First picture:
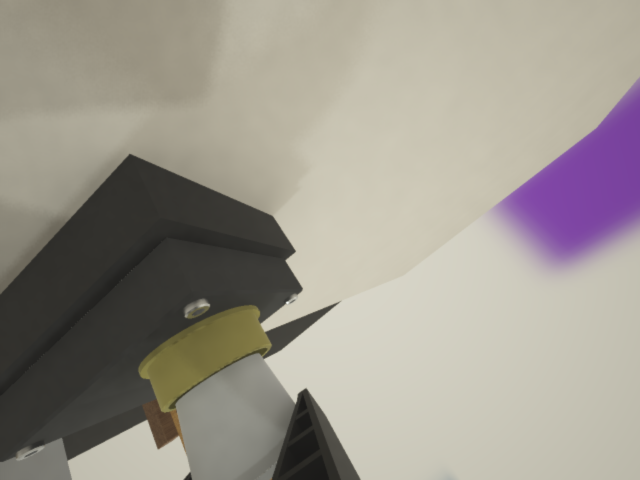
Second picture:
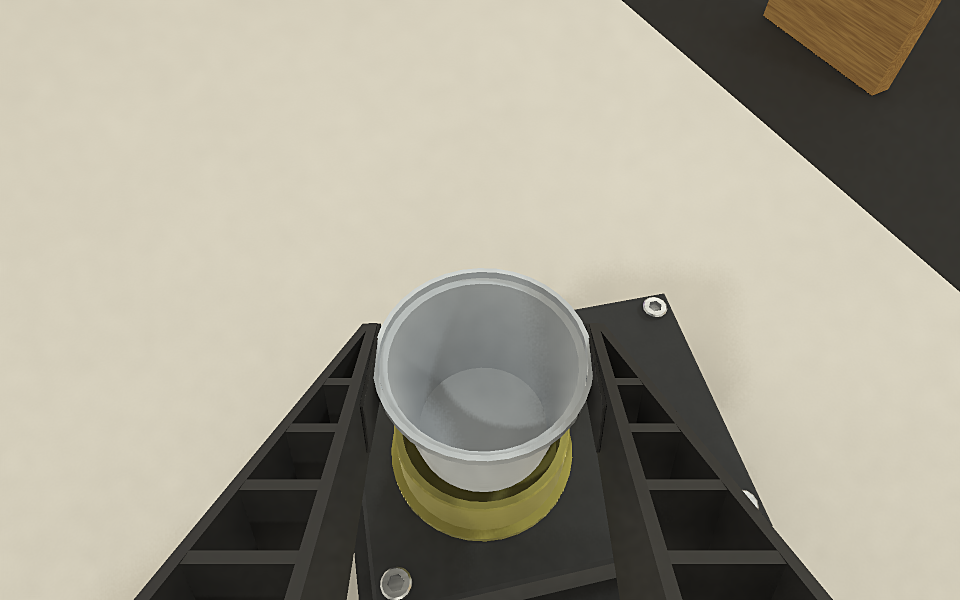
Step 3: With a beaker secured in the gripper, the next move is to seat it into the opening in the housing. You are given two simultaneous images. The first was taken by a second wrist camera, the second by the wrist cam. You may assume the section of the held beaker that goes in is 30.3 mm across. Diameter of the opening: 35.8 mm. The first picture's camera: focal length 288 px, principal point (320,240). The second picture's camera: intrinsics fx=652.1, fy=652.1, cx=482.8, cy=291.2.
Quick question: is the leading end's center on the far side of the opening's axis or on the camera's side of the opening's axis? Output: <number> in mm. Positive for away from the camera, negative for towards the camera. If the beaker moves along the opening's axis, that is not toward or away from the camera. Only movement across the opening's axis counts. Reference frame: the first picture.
-0.5

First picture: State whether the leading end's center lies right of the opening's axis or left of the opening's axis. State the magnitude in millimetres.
left, 0.6 mm
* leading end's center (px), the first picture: (220,378)
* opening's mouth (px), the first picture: (222,377)
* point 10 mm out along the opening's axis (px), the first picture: (234,404)
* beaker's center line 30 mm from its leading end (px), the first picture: (261,466)
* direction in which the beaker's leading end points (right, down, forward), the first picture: [-0.54, -0.77, 0.34]
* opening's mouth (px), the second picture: (481,422)
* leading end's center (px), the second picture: (483,425)
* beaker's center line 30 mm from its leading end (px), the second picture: (483,358)
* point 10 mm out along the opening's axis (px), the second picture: (481,402)
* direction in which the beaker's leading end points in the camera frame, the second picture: [0.00, 0.58, 0.81]
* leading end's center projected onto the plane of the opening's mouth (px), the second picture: (483,425)
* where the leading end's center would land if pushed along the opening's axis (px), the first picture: (220,377)

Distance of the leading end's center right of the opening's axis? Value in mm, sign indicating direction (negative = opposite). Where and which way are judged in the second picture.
0.3
